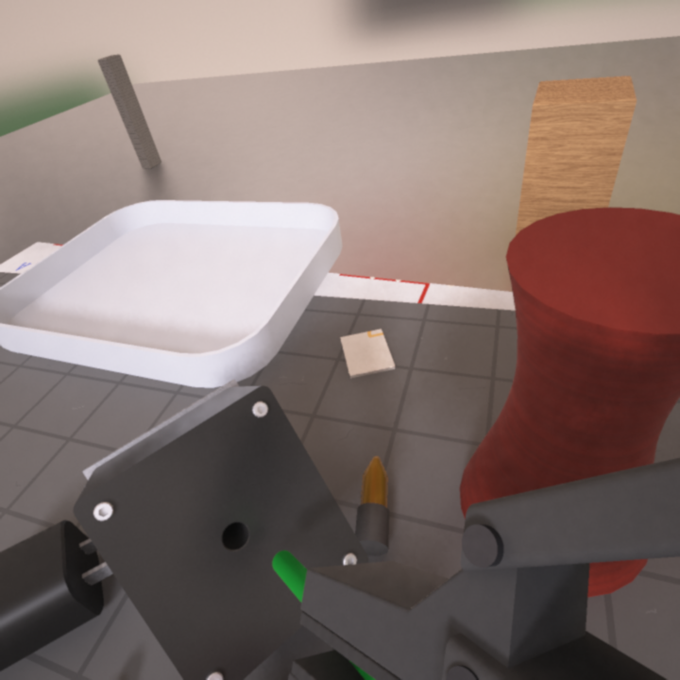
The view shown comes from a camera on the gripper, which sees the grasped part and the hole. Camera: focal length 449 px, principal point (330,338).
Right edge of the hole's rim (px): (249,534)
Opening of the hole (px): (235,536)
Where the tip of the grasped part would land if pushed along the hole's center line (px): (270,546)
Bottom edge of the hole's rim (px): (235,550)
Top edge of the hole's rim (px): (236,522)
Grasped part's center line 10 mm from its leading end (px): (296,576)
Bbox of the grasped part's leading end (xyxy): [272, 549, 292, 572]
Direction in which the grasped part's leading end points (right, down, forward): [-0.42, 0.10, 0.90]
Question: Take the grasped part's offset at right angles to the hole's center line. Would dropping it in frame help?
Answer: No
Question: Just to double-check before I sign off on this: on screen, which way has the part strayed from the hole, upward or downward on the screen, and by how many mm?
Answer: Downward, 3.9 mm
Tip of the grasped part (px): (282,561)
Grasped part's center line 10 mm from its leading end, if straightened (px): (295,576)
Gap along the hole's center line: 11.5 mm
